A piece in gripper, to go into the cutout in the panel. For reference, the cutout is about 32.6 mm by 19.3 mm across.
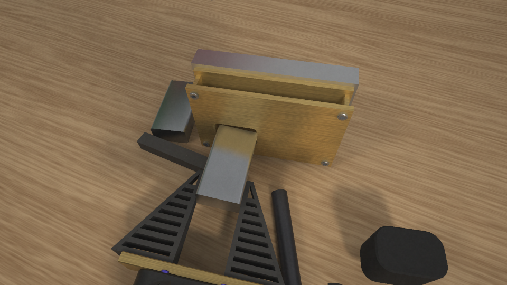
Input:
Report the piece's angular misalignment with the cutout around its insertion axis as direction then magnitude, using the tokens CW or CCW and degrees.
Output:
CW 7
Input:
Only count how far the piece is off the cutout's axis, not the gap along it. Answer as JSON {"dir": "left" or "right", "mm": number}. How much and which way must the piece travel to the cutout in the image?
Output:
{"dir": "left", "mm": 1.7}
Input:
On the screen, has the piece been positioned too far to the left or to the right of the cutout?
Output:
It has been positioned too far to the right.
